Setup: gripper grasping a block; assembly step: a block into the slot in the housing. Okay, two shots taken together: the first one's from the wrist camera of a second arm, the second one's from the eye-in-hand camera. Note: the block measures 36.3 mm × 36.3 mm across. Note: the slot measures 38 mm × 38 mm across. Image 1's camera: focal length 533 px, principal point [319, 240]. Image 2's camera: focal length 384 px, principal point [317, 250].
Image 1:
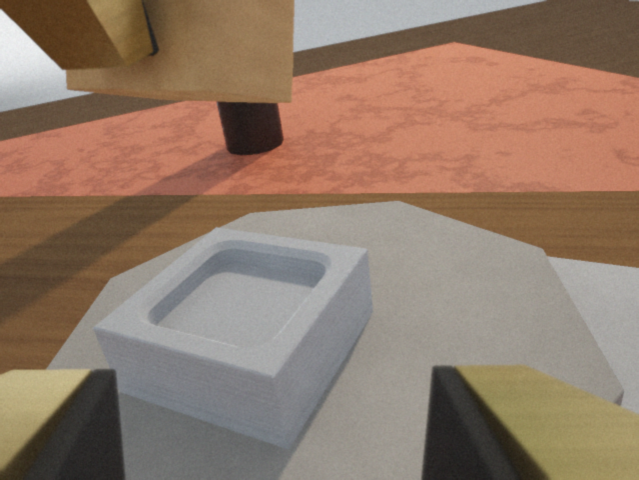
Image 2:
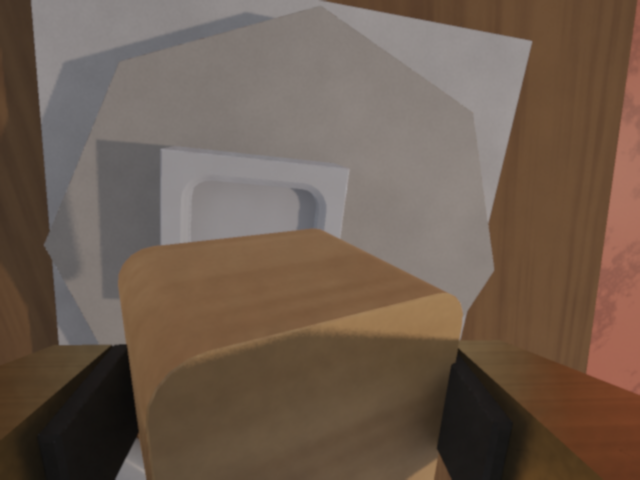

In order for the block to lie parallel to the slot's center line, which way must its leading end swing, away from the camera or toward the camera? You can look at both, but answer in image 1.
away
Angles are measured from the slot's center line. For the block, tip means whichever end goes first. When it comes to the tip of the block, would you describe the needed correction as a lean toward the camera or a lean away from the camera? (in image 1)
Away
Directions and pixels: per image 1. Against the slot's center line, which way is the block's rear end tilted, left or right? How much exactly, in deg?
right, 13°
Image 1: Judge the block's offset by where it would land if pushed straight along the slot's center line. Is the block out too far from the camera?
No
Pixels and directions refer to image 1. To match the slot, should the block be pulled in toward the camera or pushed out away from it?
Pushed out
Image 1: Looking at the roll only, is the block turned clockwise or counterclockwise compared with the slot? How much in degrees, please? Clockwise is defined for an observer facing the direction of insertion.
counterclockwise, 5°
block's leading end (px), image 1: [187, 96]
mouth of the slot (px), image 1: [237, 285]
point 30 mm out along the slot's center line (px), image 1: [213, 181]
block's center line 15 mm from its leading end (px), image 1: [186, 22]
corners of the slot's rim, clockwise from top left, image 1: [135, 314], [221, 240], [332, 258], [261, 346]
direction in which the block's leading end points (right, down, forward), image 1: [-0.04, 0.98, 0.21]
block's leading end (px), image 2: [243, 335]
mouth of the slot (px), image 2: [253, 249]
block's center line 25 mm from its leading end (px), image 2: [312, 433]
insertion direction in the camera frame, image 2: [-0.17, -0.29, 0.94]
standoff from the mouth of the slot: 51 mm
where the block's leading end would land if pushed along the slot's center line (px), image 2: [244, 250]
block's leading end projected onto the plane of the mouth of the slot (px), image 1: [235, 290]
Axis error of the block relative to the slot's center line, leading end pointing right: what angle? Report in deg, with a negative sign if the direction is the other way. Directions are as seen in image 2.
-20
